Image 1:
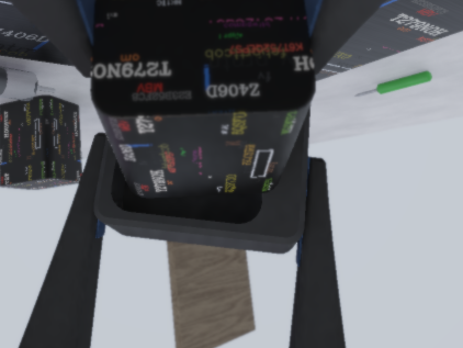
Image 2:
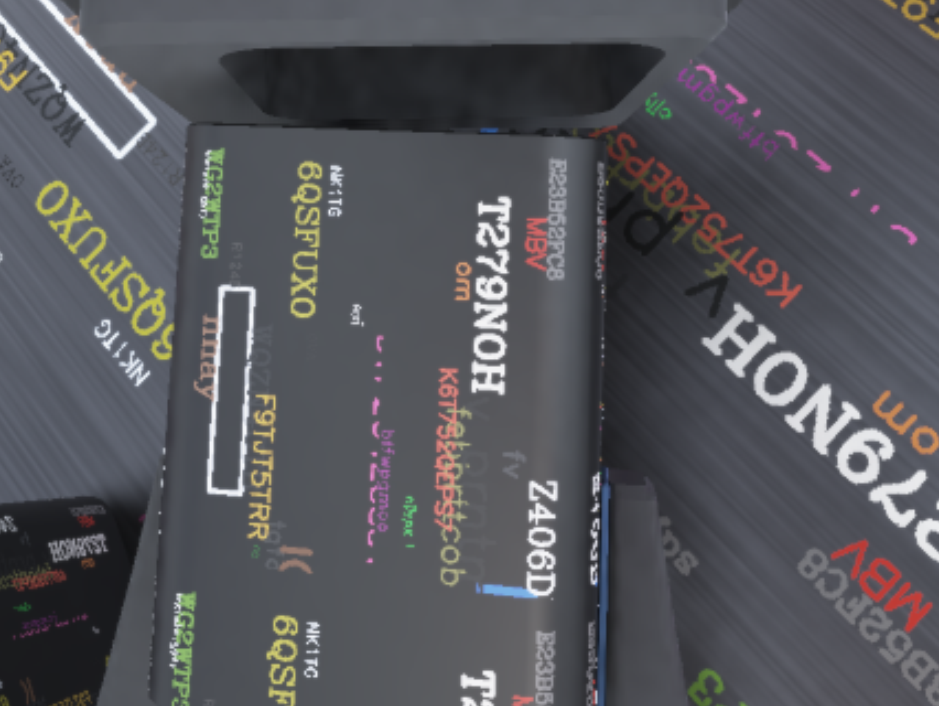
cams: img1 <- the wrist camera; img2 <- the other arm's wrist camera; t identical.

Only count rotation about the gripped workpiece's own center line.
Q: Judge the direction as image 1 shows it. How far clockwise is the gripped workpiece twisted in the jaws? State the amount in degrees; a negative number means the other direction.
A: -2
